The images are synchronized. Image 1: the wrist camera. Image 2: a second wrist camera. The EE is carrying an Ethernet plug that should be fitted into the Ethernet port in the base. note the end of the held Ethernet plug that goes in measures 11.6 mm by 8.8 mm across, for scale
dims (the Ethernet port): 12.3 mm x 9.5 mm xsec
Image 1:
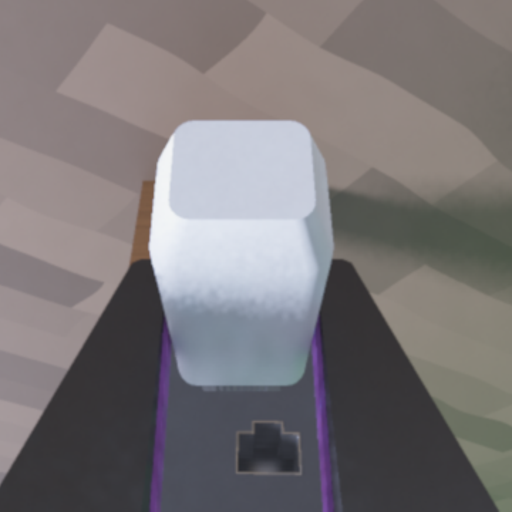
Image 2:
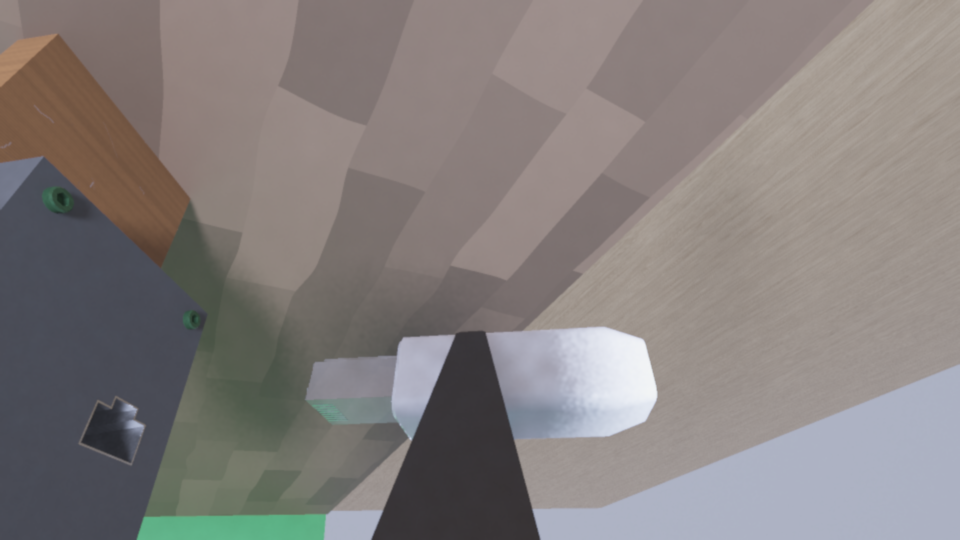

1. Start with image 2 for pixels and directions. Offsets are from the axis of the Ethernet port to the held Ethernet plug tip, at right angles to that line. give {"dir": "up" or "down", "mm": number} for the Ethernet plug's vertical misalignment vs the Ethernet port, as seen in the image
{"dir": "up", "mm": 1.0}

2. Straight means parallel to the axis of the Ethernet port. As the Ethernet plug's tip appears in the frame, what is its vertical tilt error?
Tip tilted up

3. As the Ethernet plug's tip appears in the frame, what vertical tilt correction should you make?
Tip tilted down

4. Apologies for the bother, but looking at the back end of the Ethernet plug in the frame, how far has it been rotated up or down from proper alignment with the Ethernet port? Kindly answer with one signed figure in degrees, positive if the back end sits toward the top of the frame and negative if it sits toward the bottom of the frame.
-6.2°

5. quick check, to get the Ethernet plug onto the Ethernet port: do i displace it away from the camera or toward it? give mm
away from the camera, 5.9 mm

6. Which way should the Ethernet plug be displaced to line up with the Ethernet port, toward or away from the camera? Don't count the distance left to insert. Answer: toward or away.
away

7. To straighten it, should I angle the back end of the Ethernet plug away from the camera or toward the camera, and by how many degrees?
Away from the camera, 3.6 degrees

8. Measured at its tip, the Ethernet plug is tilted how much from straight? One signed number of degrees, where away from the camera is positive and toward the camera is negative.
+3.6°
